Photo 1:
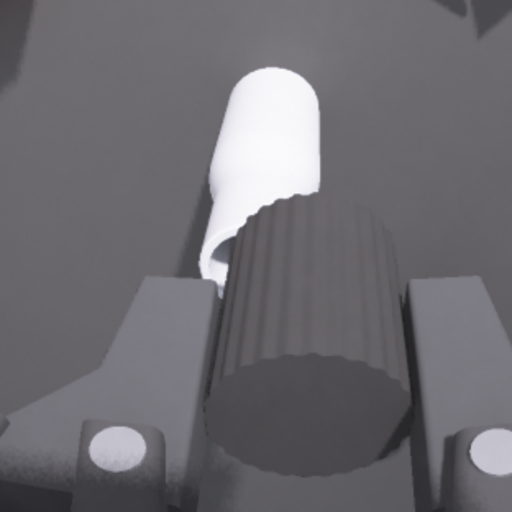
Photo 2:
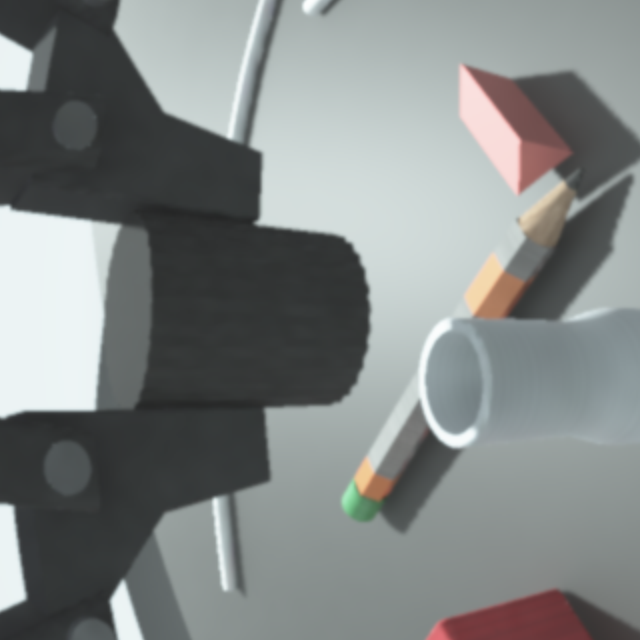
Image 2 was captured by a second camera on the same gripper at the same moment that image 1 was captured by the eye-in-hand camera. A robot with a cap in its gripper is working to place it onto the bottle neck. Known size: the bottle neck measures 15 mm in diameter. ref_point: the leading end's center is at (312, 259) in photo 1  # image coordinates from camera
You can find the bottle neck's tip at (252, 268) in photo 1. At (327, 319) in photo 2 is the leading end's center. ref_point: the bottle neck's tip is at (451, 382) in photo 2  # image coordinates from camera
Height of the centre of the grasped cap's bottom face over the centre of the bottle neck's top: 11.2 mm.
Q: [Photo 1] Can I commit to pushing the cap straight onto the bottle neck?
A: No. Swing the cap's back end 5 degrees nearer to the camera, pivoting on its leading end. Shift the cap 8 mm to the left and 10 mm further from the camera. Then guide it straight on.
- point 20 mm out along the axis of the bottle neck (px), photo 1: (238, 363)
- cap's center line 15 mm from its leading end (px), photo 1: (310, 346)
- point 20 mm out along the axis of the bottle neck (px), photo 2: (294, 387)
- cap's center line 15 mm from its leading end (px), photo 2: (212, 314)
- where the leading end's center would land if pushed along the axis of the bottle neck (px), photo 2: (405, 321)
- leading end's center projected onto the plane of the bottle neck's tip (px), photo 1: (313, 212)
